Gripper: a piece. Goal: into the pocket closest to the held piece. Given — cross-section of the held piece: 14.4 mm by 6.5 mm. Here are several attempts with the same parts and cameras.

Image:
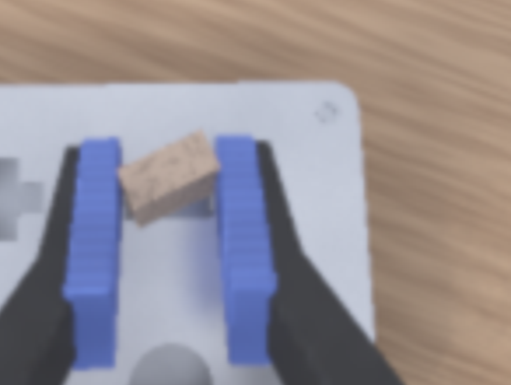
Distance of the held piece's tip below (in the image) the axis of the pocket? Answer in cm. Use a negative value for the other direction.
0.0
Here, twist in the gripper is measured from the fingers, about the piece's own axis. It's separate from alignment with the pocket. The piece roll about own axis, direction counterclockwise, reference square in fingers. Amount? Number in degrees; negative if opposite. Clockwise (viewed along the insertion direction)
24
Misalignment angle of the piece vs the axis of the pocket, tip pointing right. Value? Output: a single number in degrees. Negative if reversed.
3
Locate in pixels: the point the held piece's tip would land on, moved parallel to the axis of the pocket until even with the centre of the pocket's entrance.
(168, 193)

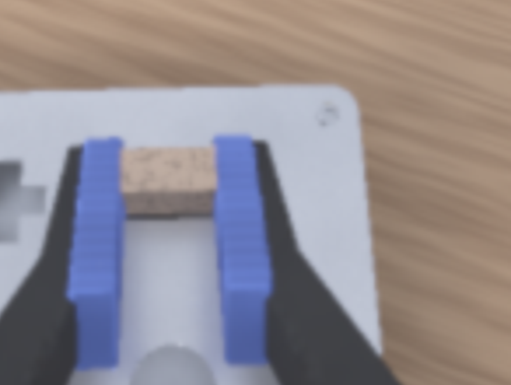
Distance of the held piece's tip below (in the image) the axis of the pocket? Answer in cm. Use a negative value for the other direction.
0.0
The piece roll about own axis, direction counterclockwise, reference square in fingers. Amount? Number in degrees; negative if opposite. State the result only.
0
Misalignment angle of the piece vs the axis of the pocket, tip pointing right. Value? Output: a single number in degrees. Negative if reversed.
0
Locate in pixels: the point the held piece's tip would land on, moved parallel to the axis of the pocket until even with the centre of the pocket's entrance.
(169, 195)

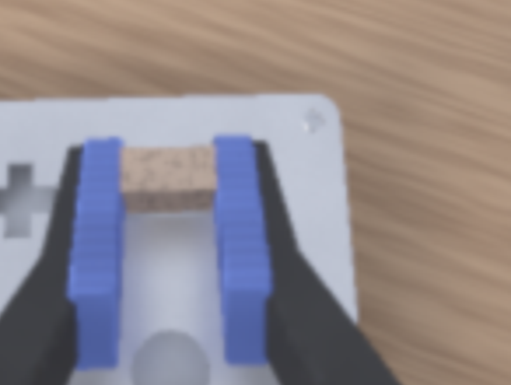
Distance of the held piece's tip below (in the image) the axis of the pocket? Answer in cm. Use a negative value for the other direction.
0.3
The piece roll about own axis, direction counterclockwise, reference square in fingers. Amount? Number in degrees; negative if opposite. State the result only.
0
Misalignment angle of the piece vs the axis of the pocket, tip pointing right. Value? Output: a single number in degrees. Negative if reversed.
0
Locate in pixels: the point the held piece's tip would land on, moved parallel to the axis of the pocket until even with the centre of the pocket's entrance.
(169, 210)

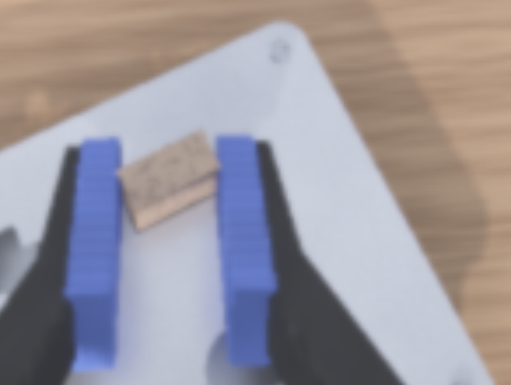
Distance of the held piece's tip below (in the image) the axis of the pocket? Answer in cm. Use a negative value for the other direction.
0.0
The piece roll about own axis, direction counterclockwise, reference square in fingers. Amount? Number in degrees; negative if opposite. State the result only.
24
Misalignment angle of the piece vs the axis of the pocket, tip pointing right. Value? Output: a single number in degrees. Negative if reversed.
0
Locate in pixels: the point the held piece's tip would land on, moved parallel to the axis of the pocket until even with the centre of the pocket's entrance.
(169, 193)
